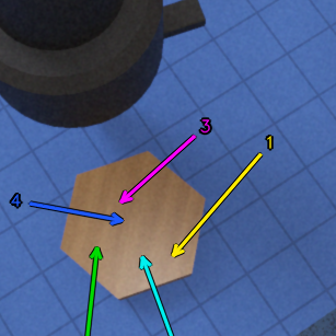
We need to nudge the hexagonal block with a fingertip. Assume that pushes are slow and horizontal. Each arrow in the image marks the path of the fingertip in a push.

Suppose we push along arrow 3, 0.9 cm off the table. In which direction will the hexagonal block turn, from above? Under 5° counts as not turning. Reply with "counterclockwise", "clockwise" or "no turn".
counterclockwise
